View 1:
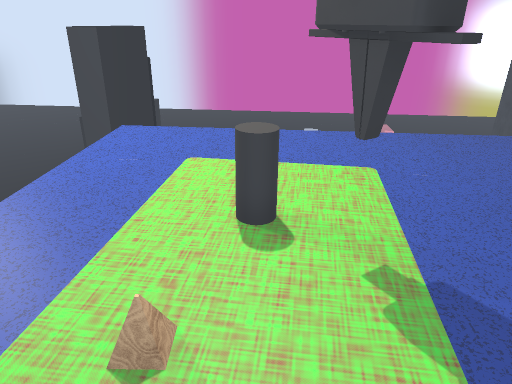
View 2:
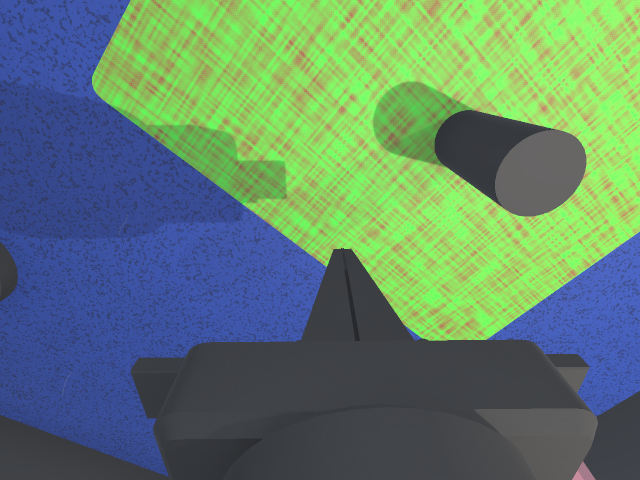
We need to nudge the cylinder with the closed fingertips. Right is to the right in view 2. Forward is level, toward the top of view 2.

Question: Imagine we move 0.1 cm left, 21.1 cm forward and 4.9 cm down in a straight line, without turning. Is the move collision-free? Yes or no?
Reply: Yes
